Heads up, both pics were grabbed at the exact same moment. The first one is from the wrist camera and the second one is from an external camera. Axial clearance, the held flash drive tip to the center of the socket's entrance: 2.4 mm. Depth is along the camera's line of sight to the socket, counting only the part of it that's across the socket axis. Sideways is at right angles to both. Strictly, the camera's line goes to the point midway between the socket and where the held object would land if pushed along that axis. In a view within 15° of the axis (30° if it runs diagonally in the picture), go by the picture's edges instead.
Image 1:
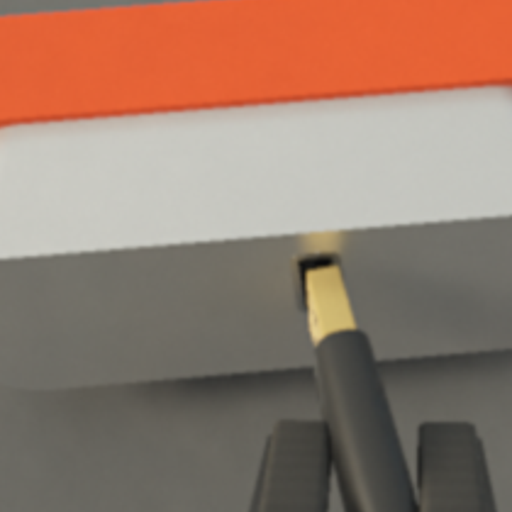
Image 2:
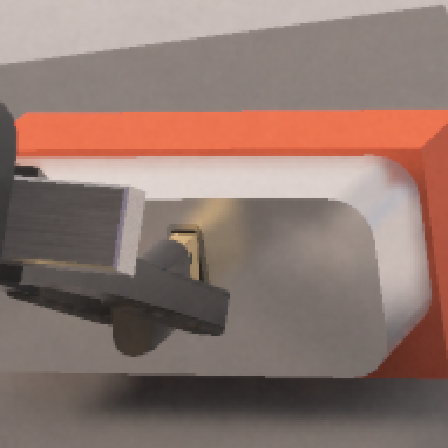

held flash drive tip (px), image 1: (324, 297)
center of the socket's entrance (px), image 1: (318, 283)
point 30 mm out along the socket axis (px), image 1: (326, 490)
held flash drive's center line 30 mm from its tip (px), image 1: (374, 485)
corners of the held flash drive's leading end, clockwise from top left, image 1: (306, 270), (338, 264), (341, 322), (310, 328)
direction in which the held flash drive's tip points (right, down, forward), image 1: [-0.25, -0.56, 0.79]
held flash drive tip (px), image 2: (187, 266)
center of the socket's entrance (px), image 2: (188, 261)
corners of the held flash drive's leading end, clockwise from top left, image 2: (173, 233), (197, 233), (201, 298), (176, 298)
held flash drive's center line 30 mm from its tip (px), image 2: (145, 303)
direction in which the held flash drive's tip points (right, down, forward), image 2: [0.14, -0.26, 0.96]
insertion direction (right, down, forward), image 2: [0.30, -0.38, 0.88]
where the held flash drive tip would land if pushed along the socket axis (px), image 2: (192, 261)
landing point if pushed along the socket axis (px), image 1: (323, 282)
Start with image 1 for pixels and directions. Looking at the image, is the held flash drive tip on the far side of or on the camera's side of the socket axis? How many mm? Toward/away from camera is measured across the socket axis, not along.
camera's side, 0.1 mm
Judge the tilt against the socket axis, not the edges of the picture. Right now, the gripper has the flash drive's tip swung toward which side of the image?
Left
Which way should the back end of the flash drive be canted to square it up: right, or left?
It should be canted left.
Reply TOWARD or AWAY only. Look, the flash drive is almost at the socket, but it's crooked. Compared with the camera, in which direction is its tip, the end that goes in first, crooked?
AWAY
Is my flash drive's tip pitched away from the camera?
Yes.
